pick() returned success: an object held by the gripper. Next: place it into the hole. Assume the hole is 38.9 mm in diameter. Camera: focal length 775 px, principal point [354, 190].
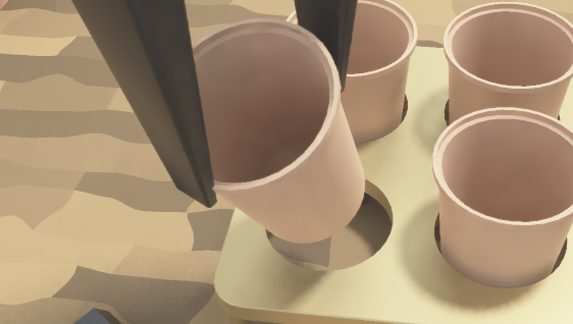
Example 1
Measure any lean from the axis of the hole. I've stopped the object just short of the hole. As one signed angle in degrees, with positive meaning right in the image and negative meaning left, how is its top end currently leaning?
-14°
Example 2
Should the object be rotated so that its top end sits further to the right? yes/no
yes
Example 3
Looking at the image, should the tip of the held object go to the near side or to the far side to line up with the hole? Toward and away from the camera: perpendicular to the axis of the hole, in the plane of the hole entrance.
Far side
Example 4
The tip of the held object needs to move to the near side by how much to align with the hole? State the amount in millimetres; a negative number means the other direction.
-4
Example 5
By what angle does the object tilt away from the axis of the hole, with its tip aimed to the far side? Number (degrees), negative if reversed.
+17
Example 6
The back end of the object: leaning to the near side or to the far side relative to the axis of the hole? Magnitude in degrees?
Near side, 17°
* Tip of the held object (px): [308, 188]
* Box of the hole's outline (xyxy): [264, 171, 393, 270]
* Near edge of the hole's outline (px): [333, 270]
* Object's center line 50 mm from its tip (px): [245, 102]
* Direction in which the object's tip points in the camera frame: [0.23, 0.38, 0.90]
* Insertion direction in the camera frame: [0.02, 0.66, 0.75]
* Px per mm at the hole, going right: 3.3
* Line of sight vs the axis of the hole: 40°
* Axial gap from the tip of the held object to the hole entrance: 19 mm
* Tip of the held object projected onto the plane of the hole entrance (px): [313, 231]
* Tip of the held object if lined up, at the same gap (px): [325, 175]
